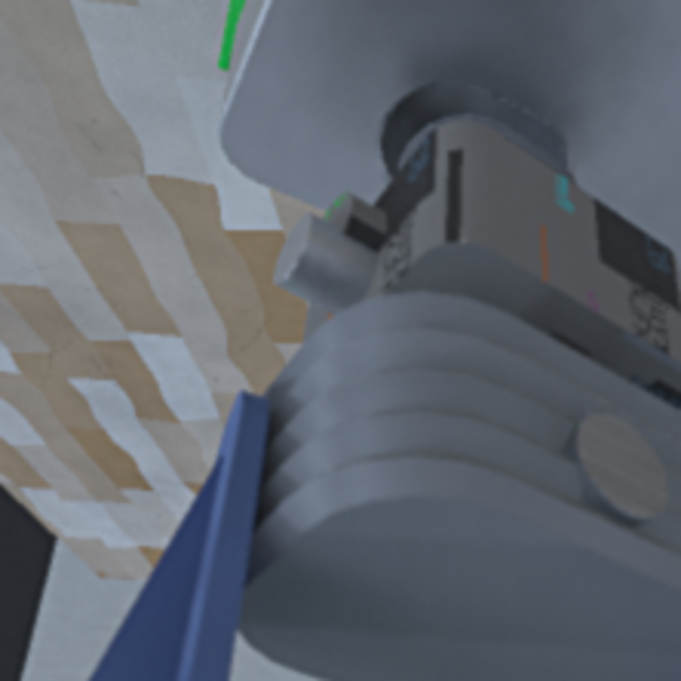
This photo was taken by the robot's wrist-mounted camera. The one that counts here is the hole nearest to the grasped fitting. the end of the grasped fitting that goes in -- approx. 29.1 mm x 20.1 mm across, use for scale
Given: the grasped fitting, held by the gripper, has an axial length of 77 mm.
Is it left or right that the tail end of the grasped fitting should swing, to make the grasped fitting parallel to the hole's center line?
Right
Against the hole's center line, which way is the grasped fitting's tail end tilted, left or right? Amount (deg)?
Left, 2°
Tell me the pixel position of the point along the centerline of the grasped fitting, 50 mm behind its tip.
(492, 447)
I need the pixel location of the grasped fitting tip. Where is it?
(492, 188)
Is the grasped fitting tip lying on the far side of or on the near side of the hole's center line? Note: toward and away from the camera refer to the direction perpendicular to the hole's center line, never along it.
Near side
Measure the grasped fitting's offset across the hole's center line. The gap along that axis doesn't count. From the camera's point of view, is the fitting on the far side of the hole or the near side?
The near side
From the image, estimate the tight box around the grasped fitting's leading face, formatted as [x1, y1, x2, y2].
[403, 114, 577, 253]
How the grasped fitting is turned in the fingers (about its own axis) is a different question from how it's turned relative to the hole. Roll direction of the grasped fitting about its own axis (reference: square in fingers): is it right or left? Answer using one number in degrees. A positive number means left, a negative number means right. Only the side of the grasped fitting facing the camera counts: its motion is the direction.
-11
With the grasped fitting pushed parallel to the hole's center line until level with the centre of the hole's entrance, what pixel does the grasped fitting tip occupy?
(489, 152)
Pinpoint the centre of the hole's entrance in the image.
(476, 164)
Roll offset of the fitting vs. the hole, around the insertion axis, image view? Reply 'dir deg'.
cw 7
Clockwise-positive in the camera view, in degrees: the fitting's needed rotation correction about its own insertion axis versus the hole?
-7°
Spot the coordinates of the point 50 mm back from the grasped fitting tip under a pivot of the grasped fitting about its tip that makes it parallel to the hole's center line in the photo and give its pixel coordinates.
(508, 450)
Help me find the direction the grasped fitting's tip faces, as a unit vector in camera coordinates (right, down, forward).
[0.00, -0.83, 0.56]
